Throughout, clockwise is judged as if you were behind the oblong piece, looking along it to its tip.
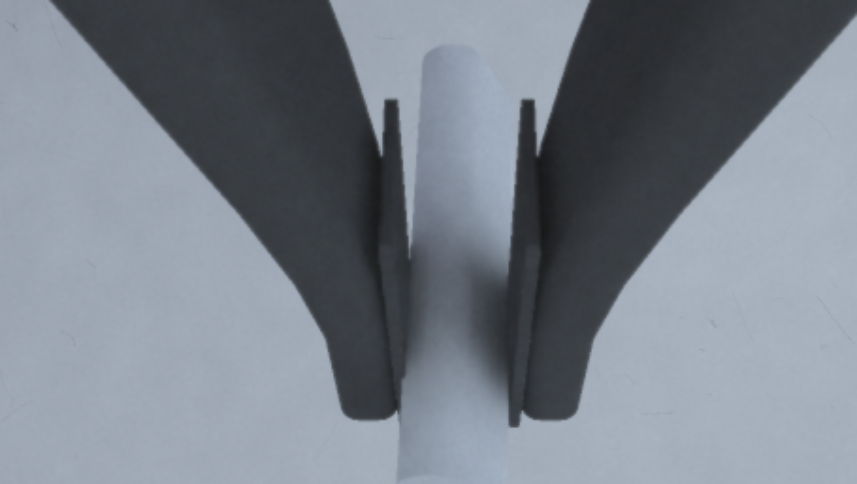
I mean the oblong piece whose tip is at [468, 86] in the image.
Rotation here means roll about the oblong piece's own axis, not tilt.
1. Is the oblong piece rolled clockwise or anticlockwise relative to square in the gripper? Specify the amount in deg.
Anticlockwise, 24 degrees
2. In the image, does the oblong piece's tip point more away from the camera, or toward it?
Away
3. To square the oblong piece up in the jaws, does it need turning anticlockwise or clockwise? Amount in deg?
Clockwise, 24 degrees
